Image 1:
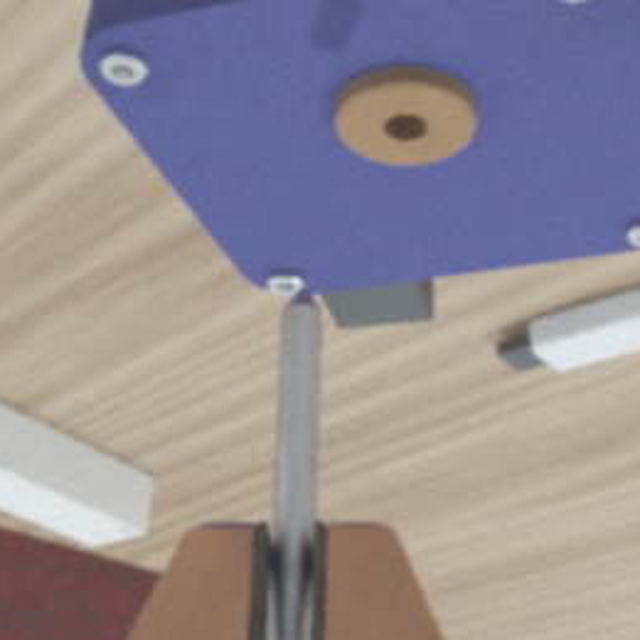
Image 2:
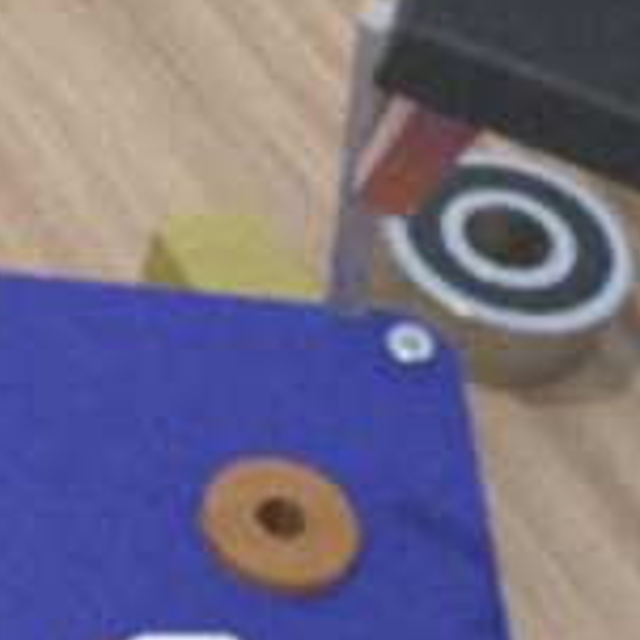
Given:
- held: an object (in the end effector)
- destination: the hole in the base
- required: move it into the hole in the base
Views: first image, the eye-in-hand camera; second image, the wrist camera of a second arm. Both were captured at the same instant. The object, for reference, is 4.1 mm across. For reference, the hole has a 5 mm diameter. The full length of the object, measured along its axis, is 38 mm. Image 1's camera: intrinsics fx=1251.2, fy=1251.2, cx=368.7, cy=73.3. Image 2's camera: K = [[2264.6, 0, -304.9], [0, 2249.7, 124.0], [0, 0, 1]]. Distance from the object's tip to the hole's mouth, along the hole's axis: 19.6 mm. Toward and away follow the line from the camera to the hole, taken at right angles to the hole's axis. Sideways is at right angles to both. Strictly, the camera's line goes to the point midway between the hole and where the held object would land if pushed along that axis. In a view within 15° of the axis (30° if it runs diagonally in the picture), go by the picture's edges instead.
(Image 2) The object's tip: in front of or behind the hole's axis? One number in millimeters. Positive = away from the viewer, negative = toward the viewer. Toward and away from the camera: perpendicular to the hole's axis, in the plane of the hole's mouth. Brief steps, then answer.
Image 2: leading end at (345, 319), hole at (281, 517)
Image 1: leading end at (303, 288), hole at (405, 127)
Let g be the gap along the axis, d the offset away from image 2's camera, and s the offset to the right in image 2
s ≈ -1.1 mm
In image 2 it looks 20.0 mm out along the axis: 0.63 g + 0.78 d = 20.0
In image 1 it looks 16.0 mm out along the axis: 0.81 g - 0.04 d - 0.59 s = 16.0
Solving: g = 19.4 mm, d = 9.9 mm
Answer: 9.9
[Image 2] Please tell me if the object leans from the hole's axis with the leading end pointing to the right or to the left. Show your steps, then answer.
Leading end at (345, 319)
30 mm back along its center line: (374, 87)
If it were straight, that would be at (429, 97)
The difference has a component of 55.4 px to the left
At about 11.93 px/mm, that's 55.4 / 11.93 = 4.6 mm
Its back end leans asin(4.6 / 30) = 9° that way, so its leading end points to the right
Answer: Right
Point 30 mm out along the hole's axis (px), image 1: (403, 387)
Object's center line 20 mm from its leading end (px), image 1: (295, 497)
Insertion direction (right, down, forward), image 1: [0.02, -0.78, 0.62]
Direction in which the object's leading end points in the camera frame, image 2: [0.11, 0.74, 0.67]
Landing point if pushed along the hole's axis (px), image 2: (298, 442)
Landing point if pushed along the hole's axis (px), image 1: (313, 128)
